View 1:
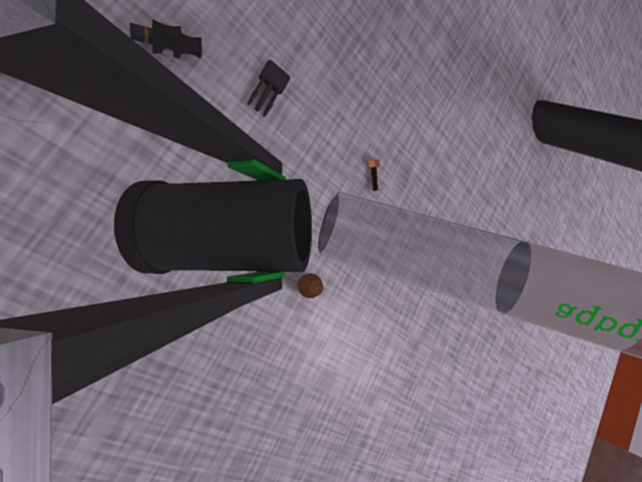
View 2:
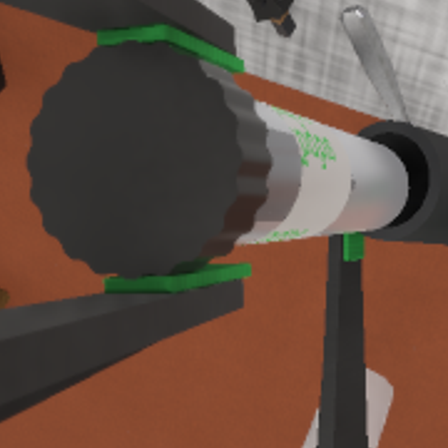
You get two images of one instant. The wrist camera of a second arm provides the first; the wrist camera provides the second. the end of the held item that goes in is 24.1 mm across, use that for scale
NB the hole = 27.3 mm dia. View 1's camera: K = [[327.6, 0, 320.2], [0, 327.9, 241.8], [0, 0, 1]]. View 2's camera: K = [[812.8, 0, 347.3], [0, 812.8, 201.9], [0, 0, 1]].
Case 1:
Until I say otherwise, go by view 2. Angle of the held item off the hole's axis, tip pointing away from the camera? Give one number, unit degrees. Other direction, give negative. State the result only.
17.2
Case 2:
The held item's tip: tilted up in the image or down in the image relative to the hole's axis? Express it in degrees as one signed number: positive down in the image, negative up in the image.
-0.6
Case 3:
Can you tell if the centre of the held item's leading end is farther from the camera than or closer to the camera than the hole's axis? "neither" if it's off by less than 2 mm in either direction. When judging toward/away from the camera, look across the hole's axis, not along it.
neither
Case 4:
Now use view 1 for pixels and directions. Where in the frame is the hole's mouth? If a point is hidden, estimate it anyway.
(303, 225)
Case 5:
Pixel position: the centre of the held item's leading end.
(329, 223)
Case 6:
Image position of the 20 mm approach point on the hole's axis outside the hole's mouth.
(357, 225)
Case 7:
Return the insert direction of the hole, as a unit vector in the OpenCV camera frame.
[-0.99, 0.00, 0.17]
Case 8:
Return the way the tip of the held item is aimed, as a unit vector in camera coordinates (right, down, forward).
[-0.93, -0.29, 0.22]
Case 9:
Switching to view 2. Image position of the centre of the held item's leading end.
(365, 186)
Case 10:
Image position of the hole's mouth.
(386, 180)
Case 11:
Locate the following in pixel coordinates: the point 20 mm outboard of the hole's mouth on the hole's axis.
(349, 172)
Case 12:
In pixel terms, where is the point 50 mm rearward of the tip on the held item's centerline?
(310, 180)
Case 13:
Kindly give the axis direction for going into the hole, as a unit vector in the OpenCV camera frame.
[0.53, 0.07, 0.85]
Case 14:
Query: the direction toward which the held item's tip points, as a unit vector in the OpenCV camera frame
[0.26, 0.01, 0.97]
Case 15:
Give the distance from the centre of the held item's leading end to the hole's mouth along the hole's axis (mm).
10.1 mm
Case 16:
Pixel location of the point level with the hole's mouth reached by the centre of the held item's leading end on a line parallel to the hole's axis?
(384, 189)
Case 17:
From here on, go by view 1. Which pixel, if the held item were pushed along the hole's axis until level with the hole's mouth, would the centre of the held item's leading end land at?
(301, 223)
